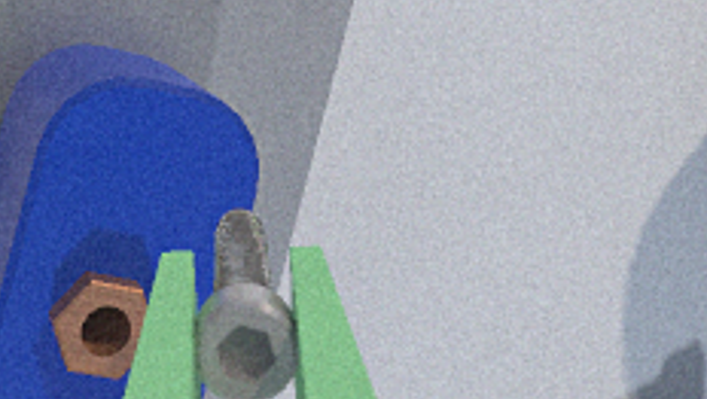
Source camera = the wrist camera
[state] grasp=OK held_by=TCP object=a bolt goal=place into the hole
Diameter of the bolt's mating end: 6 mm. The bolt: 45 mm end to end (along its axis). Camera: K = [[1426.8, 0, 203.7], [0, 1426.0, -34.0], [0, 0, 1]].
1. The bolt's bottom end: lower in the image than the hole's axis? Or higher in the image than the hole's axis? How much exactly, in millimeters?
16.4 mm higher
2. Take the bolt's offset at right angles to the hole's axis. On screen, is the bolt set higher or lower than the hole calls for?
higher
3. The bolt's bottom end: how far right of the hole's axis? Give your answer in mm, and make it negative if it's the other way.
13.0
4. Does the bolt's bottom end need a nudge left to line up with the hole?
yes
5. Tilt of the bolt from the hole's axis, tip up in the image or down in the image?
down
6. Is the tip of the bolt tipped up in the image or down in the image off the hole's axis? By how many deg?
2.4° down
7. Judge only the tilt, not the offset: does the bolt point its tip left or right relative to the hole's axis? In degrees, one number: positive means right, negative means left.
15.8
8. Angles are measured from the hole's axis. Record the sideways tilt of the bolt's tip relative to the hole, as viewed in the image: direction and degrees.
Right, 15.8°
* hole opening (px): [106, 331]
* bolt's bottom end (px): [240, 232]
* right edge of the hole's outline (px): [131, 329]
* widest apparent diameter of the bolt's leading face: 49 px
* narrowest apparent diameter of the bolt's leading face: 48 px
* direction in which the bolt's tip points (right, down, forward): [0.01, -0.05, 1.00]
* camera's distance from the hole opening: 18.9 cm
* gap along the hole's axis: 16.6 mm
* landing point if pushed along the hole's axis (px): [204, 198]
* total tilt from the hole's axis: 16.0°
